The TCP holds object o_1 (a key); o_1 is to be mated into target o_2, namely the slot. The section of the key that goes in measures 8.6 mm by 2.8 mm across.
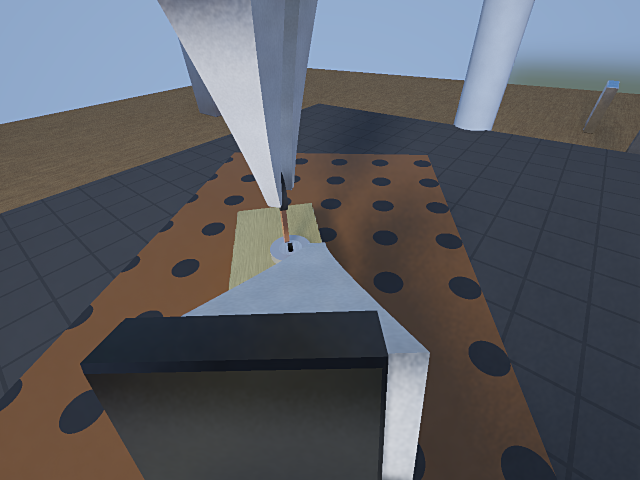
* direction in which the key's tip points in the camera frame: [0.03, 0.80, 0.60]
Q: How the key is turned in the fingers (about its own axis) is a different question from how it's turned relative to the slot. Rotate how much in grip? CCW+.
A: -30°
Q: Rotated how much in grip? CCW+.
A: +30°
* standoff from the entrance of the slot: 4.4 mm
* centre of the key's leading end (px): [286, 241]
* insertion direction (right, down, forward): [0.04, 0.77, 0.64]
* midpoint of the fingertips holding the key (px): [281, 197]
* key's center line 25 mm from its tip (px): [282, 205]
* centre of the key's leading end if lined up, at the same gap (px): [289, 241]
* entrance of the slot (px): [290, 247]
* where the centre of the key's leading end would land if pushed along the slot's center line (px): [287, 246]
